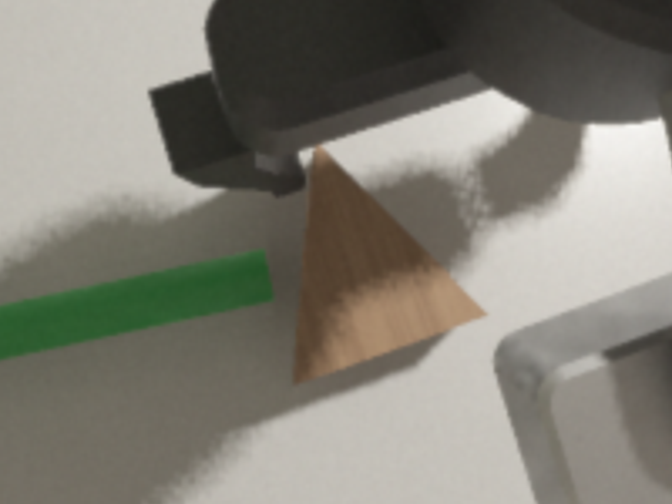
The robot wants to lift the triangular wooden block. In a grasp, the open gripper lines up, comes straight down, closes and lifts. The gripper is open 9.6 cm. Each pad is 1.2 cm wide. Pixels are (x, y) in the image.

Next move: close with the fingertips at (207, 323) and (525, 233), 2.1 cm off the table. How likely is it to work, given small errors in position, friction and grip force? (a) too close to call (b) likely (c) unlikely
b
